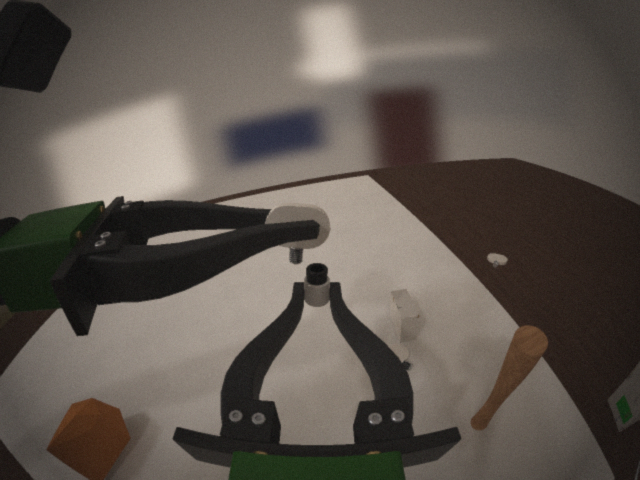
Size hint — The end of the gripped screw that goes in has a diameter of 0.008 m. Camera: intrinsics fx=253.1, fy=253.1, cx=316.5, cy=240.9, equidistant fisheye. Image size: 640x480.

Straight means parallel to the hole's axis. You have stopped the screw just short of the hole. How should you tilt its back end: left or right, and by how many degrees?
Left, 5°
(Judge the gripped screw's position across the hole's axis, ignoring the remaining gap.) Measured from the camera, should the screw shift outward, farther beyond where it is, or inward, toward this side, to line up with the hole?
Outward
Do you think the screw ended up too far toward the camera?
Yes
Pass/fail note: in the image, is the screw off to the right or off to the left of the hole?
Off to the left
